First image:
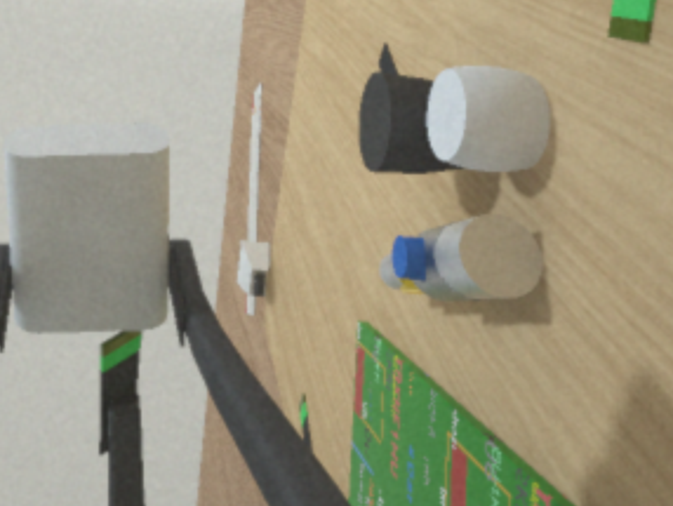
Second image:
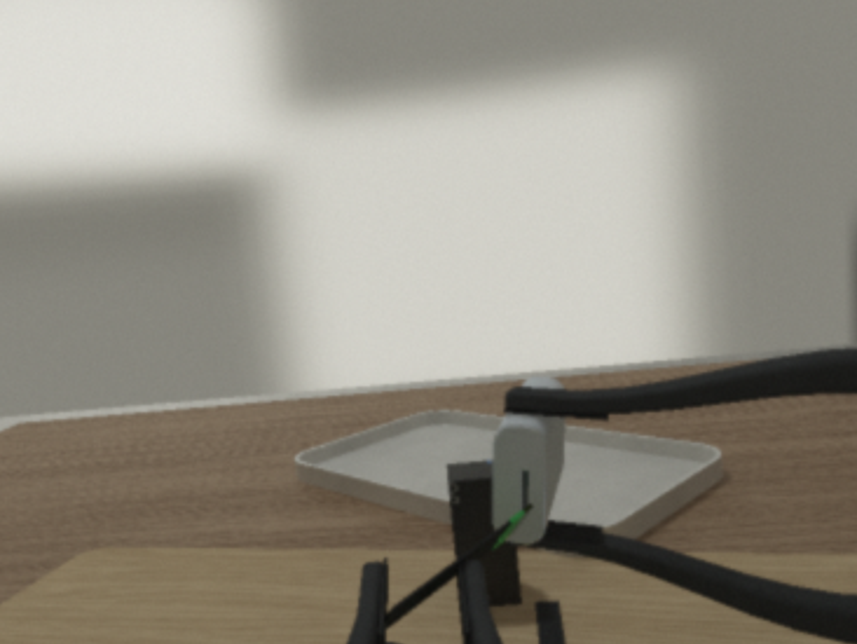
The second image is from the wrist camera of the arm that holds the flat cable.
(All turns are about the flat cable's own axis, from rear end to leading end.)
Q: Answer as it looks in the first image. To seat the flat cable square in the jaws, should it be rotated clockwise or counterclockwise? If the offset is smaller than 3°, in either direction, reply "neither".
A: clockwise
